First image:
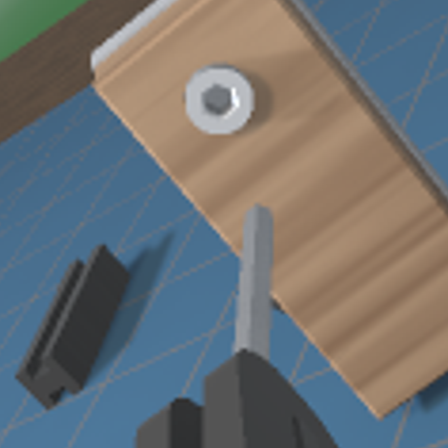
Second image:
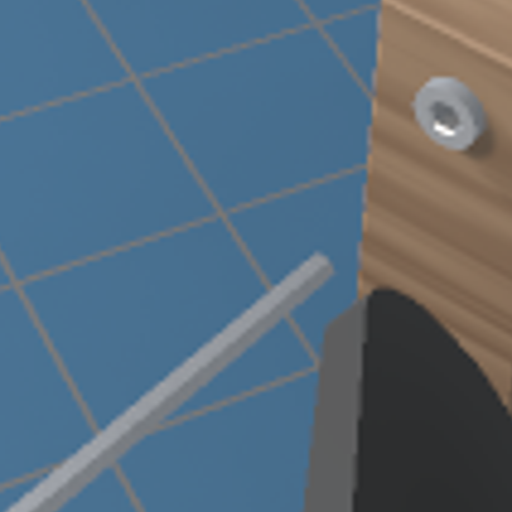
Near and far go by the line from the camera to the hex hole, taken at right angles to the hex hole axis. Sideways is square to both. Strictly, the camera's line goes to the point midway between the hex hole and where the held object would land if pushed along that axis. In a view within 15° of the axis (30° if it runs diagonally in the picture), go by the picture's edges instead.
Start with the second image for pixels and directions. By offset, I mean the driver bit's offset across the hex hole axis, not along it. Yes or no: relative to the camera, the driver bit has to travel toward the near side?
Yes

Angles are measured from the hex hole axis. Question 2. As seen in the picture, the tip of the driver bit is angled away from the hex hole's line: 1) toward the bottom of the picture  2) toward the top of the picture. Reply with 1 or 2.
1

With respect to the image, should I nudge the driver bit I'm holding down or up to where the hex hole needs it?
up

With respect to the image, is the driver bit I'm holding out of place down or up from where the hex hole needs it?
down
